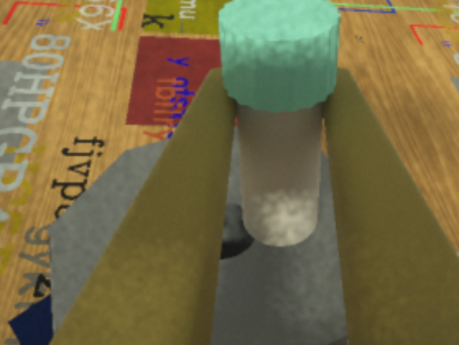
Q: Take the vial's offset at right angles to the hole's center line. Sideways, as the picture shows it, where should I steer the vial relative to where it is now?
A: Further left
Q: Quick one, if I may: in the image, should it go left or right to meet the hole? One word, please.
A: left
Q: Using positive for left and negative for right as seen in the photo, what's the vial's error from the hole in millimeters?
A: -15.0 mm
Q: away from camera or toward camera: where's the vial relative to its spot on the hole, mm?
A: toward camera, 8.1 mm
